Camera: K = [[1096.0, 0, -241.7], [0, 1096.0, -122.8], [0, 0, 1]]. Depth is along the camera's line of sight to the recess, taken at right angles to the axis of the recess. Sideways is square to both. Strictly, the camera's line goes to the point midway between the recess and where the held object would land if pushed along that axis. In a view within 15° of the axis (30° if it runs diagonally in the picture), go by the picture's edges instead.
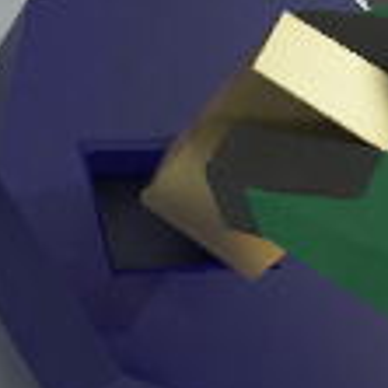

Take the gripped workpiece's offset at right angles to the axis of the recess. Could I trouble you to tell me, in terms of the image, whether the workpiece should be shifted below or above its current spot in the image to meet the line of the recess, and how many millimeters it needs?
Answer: Above, 3.3 mm
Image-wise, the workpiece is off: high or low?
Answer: Low
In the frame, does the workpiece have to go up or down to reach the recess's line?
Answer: It has to go up in the frame.
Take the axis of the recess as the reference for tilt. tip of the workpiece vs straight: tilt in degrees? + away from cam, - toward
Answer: -6°
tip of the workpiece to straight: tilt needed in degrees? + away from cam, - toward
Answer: +6°
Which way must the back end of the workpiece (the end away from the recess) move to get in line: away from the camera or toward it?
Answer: Toward it
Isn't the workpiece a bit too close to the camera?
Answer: Yes
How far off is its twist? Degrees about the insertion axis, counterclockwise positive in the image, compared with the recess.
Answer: -44
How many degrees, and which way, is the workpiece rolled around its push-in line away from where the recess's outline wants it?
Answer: 44° clockwise.
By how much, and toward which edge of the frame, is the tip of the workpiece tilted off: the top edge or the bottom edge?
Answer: 4° toward the bottom edge
